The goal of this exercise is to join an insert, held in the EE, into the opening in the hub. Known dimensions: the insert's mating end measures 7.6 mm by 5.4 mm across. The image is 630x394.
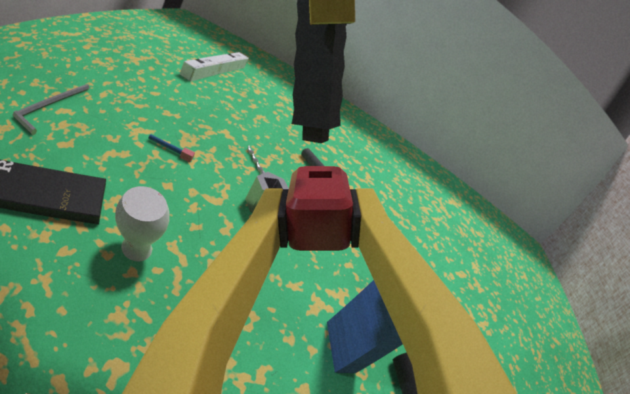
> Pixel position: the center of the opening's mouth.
[320, 174]
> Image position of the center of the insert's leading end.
[315, 140]
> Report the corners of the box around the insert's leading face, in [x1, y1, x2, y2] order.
[301, 137, 328, 143]
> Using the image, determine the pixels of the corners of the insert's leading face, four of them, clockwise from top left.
[301, 140], [309, 137], [328, 140], [321, 143]
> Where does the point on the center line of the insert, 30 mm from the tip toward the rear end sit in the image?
[320, 53]
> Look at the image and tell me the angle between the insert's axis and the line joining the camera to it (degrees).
77°
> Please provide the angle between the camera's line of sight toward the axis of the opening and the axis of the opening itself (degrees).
67°
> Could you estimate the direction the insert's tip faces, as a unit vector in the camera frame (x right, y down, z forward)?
[-0.05, 0.93, 0.37]
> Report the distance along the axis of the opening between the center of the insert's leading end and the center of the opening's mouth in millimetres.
12.1 mm
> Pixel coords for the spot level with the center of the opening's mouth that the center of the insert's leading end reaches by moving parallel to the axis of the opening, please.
[315, 172]
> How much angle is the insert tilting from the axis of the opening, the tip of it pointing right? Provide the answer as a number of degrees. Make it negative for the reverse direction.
-3
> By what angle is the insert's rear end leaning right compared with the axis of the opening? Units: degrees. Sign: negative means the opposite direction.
3
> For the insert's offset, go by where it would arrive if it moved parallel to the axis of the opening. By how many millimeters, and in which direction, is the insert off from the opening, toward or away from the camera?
1.4 mm away from the camera
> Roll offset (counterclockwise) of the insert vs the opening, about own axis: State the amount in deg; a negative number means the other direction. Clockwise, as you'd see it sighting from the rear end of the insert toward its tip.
-27
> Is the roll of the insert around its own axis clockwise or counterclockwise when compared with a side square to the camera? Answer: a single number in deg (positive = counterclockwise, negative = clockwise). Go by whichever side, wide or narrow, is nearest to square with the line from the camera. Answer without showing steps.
-27
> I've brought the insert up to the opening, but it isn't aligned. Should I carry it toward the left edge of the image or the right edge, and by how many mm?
The right edge, 1.7 mm
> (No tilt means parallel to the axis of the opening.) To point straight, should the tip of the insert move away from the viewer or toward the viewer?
away
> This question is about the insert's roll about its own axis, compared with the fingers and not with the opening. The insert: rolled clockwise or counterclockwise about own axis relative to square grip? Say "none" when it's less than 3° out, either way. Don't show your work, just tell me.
clockwise
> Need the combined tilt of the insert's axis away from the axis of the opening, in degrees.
5°
